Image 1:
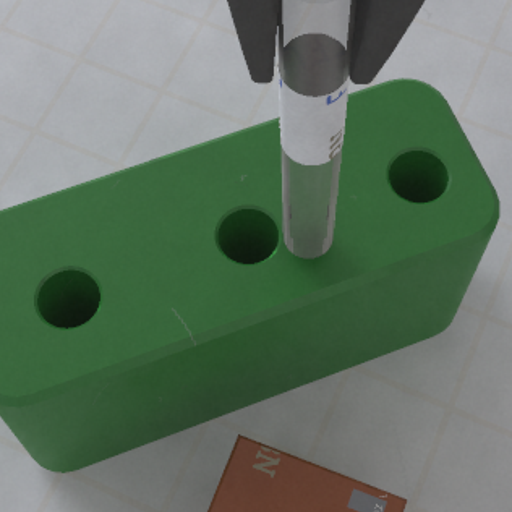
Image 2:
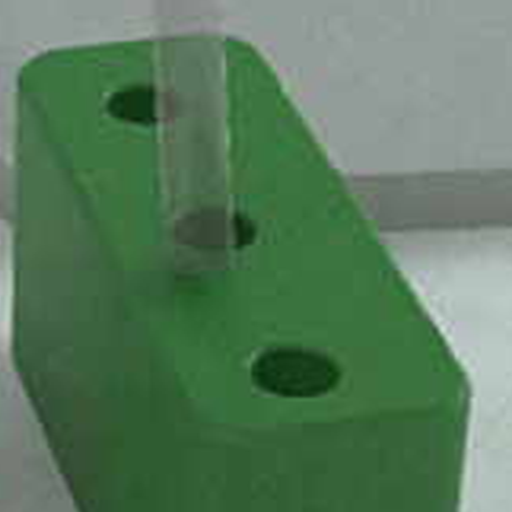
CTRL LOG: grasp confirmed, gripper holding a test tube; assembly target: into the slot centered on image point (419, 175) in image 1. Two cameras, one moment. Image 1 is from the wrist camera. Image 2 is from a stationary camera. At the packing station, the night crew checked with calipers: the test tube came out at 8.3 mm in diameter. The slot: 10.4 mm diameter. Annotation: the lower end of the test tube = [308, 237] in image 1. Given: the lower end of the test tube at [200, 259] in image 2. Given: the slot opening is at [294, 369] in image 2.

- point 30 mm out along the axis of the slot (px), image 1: [446, 79]
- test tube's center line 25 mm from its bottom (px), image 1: [310, 178]
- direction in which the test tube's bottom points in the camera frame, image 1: [0.04, 0.36, 0.93]
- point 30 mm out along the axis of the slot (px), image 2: [309, 151]
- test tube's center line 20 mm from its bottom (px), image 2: [192, 115]
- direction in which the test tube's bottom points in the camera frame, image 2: [0.08, 0.89, 0.46]
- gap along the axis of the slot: 2 mm
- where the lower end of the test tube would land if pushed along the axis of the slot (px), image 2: [199, 270]
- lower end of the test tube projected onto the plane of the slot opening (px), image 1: [307, 241]
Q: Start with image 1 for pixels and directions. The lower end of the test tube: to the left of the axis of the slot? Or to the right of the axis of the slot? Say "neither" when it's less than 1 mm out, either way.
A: left
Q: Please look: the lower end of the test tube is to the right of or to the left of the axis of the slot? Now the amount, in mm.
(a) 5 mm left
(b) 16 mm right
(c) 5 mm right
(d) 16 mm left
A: d
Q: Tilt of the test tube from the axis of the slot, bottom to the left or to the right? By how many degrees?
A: 1 degree right
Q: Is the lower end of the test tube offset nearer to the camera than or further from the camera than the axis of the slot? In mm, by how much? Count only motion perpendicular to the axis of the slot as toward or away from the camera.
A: 17 mm nearer
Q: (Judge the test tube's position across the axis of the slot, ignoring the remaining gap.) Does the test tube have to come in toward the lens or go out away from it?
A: out
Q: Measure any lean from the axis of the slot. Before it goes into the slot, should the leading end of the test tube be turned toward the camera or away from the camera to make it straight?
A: toward
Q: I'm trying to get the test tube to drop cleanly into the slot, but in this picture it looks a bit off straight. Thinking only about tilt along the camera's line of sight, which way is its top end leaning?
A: Toward the camera
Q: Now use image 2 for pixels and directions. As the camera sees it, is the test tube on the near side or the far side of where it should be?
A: the far side
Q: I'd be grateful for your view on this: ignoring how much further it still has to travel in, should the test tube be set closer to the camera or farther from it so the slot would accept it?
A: closer
